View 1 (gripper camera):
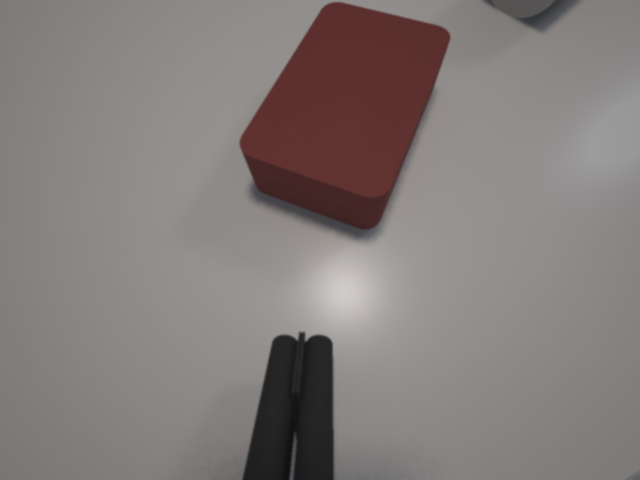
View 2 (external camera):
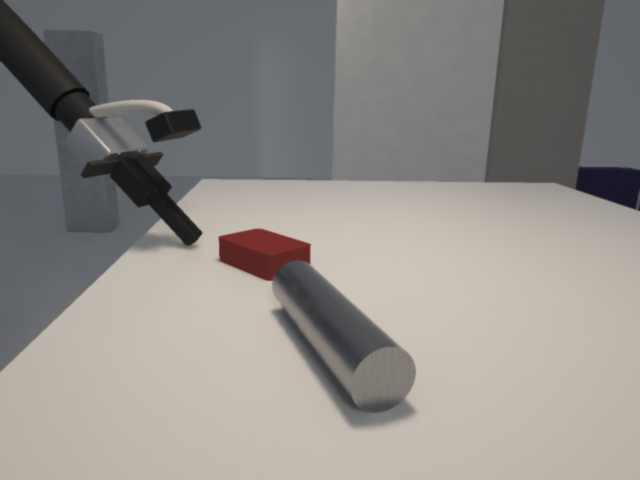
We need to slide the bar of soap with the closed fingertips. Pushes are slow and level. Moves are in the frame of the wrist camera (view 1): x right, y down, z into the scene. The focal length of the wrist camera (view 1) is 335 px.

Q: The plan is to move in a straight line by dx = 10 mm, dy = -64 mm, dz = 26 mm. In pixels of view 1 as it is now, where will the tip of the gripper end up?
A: (330, 175)

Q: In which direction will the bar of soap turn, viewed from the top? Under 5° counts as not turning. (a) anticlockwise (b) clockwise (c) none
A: c

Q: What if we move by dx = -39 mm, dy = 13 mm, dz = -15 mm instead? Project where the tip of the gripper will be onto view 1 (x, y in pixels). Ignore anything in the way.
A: (164, 418)

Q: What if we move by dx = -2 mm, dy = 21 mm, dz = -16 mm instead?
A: (292, 448)
